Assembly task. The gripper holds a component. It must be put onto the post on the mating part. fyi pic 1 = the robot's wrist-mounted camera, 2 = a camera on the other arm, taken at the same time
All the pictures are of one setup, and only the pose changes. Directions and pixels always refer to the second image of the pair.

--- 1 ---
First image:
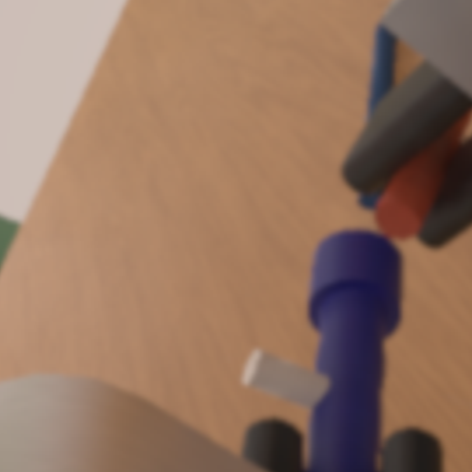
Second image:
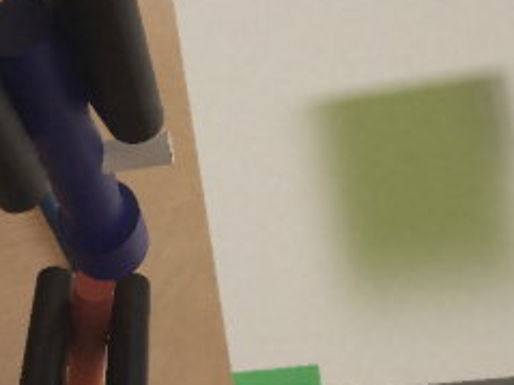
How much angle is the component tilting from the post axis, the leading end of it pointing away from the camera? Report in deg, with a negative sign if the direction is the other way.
9
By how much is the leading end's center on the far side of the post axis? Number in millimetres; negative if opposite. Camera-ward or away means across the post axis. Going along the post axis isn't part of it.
1.4
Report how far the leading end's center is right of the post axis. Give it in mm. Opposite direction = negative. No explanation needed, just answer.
1.8
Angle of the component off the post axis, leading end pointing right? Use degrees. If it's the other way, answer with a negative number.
13

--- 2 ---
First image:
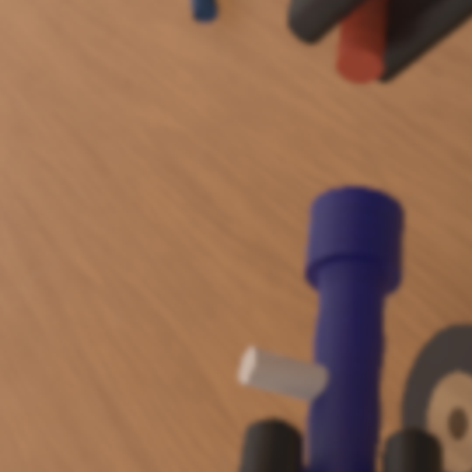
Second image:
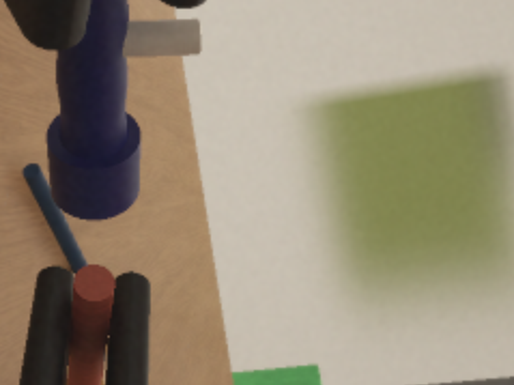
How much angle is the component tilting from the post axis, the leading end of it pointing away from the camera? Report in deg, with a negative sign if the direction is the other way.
-6
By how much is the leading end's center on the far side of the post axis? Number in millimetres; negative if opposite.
-0.7
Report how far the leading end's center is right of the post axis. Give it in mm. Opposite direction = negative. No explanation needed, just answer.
-1.1
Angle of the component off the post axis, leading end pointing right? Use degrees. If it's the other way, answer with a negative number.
4

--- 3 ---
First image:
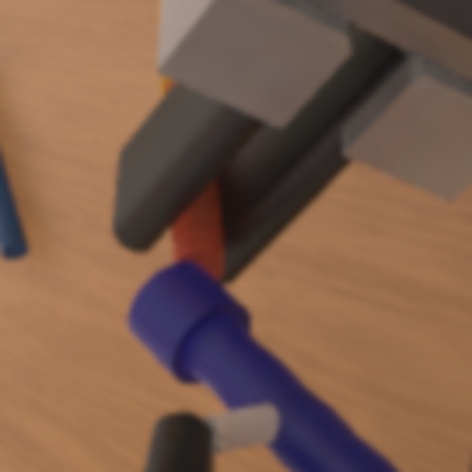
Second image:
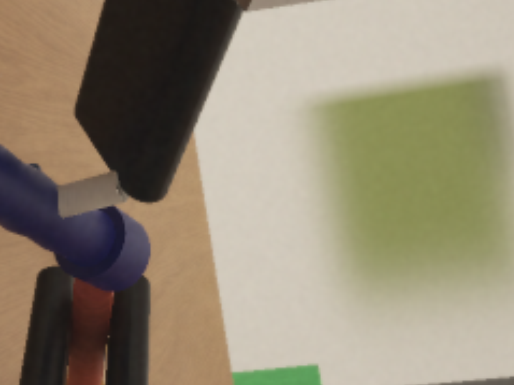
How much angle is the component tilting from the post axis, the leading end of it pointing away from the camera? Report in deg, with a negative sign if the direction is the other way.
20
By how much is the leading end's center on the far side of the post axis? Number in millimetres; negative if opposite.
3.1
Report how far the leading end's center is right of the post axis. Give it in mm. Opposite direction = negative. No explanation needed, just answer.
2.9
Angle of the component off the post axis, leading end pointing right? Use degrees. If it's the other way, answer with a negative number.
27

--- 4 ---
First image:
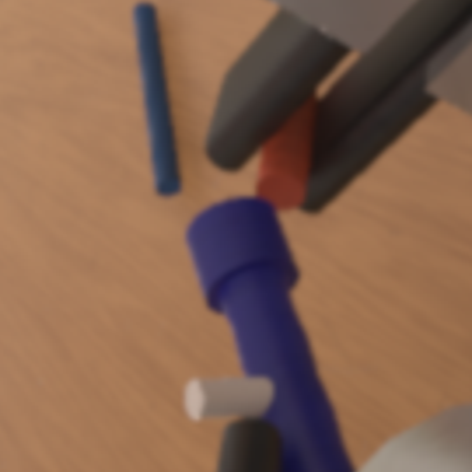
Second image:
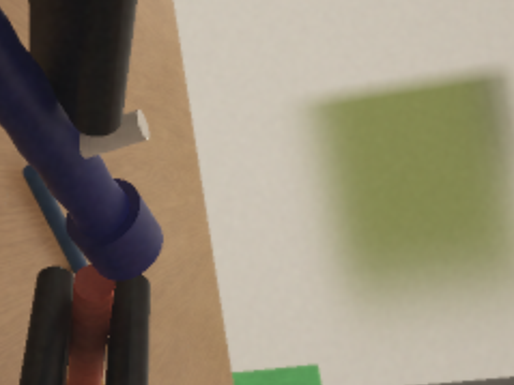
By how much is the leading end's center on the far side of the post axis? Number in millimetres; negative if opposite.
3.0
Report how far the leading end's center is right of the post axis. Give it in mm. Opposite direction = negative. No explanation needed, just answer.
4.5
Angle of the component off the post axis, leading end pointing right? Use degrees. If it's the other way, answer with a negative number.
27

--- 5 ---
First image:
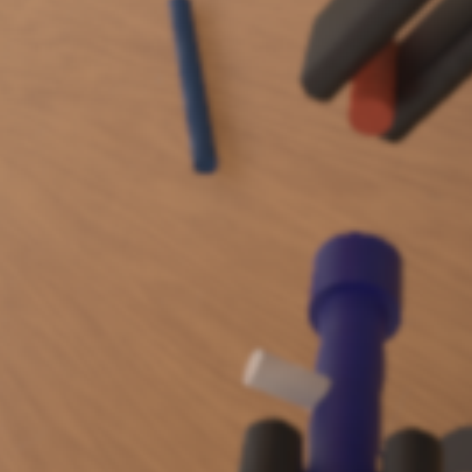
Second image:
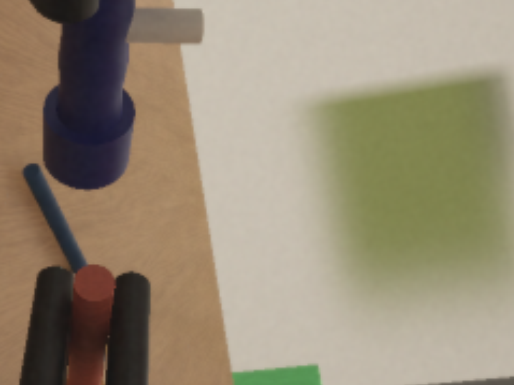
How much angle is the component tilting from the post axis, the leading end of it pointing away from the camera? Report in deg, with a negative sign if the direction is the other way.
0
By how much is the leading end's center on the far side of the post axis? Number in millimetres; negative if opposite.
4.5
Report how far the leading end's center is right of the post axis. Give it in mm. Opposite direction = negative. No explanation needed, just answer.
-2.7
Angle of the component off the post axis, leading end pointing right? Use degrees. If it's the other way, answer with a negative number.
0

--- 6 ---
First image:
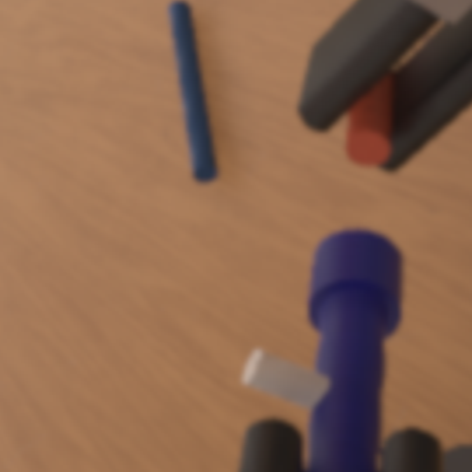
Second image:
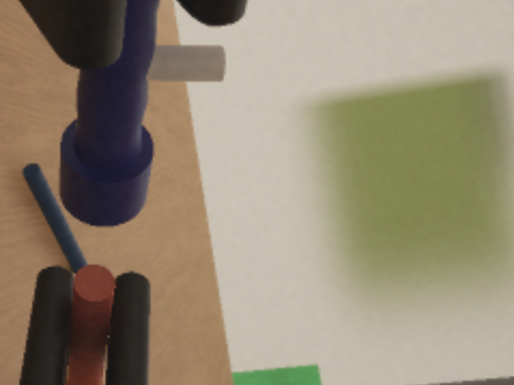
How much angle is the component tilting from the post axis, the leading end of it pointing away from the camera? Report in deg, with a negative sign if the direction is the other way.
0
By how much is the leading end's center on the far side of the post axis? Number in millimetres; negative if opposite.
0.0
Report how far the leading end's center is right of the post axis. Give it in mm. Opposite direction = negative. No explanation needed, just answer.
0.0
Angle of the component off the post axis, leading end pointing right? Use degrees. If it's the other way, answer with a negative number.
0
